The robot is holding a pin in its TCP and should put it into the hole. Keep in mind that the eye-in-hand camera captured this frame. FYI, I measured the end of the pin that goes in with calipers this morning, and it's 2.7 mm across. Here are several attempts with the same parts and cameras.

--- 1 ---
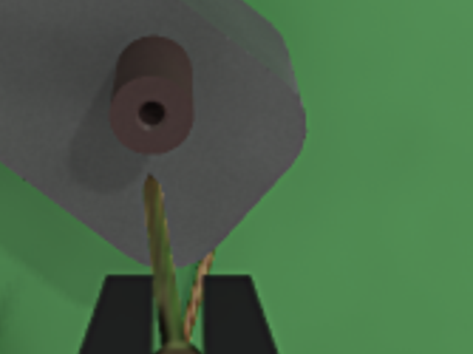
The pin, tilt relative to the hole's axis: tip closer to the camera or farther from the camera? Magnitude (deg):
farther, 4.9 deg
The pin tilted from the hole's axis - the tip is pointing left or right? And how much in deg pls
left, 5.9 deg
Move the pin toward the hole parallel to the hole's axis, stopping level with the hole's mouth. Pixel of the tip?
(151, 134)
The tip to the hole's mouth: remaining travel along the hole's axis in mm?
10.6 mm

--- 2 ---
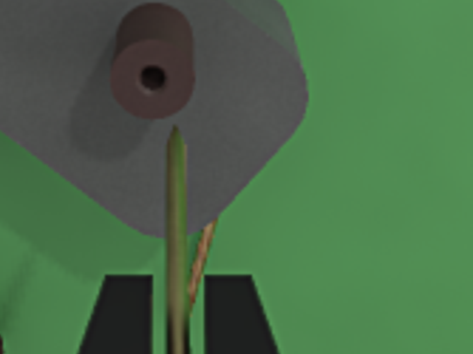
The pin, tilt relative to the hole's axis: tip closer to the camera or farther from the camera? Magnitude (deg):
closer, 10.4 deg
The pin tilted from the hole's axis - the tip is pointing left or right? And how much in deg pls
left, 1.0 deg
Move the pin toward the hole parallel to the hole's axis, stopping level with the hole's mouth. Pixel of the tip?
(175, 90)
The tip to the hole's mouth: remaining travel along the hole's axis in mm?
10.1 mm

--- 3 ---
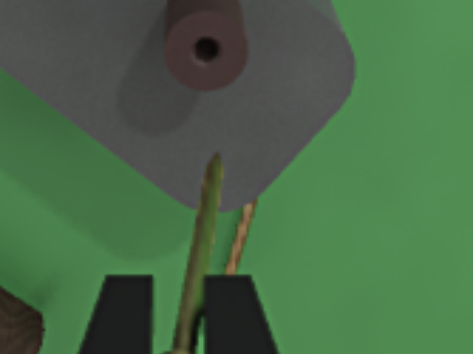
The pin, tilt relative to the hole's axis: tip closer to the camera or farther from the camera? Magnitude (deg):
closer, 1.6 deg
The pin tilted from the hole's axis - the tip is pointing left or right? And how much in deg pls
right, 8.7 deg
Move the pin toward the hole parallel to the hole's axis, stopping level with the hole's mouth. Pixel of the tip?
(214, 109)
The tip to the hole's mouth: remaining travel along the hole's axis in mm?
11.8 mm

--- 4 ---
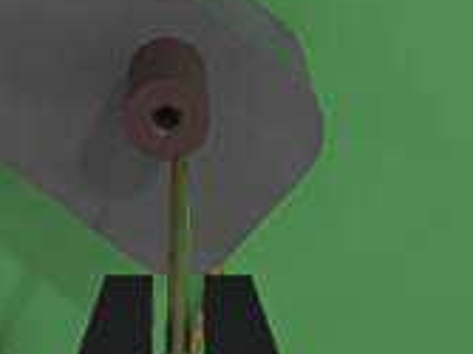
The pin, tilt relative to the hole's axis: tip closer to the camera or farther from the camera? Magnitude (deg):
closer, 2.4 deg
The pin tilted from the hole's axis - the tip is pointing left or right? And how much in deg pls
right, 0.1 deg
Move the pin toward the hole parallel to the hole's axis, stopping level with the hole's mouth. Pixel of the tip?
(179, 129)
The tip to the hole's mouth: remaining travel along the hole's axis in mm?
5.4 mm

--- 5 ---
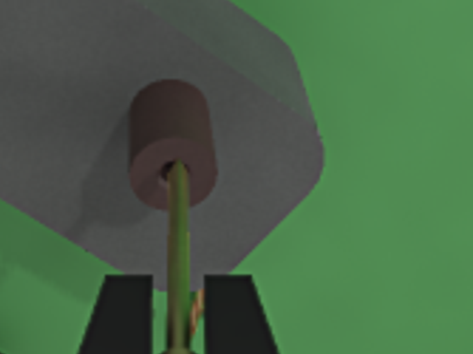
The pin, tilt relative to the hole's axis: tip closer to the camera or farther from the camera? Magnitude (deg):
farther, 7.9 deg
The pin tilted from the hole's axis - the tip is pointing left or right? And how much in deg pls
right, 2.9 deg
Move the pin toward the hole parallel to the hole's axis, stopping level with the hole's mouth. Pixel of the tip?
(177, 146)
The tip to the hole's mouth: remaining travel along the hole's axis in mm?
2.6 mm

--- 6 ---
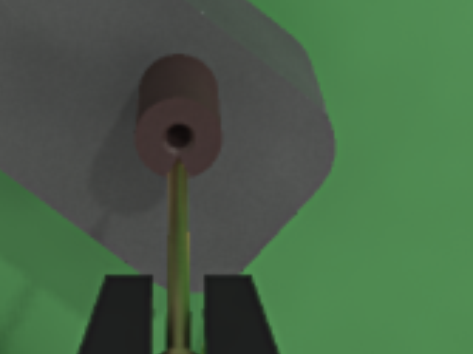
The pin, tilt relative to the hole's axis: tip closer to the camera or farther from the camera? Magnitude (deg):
0.0 deg
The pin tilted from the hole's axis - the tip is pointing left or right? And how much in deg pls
0.0 deg
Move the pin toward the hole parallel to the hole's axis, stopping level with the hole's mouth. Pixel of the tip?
(178, 138)
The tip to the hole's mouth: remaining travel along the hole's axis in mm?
5.1 mm

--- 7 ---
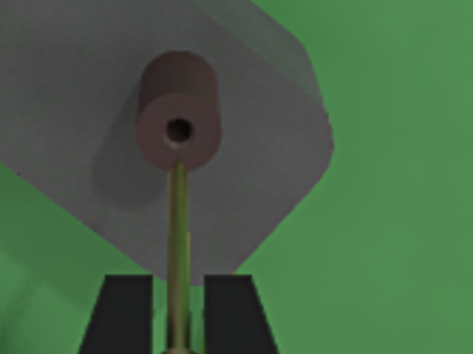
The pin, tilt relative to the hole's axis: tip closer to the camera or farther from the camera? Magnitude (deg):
0.0 deg
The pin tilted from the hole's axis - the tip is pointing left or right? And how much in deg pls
left, 0.1 deg
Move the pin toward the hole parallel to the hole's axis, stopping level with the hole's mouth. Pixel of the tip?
(178, 130)
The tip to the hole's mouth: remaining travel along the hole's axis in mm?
7.4 mm

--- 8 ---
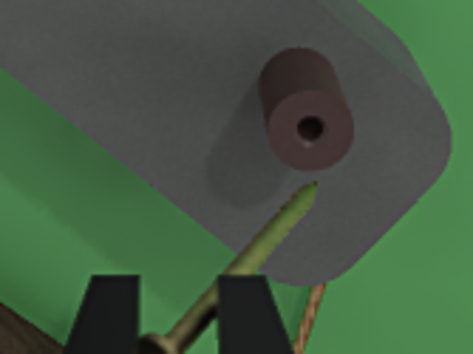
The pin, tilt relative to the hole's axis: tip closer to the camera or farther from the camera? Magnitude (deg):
farther, 11.0 deg
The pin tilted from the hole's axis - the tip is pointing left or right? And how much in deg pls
right, 32.9 deg
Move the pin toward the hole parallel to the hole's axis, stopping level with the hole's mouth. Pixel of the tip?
(306, 139)
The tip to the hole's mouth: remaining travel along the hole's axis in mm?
10.9 mm
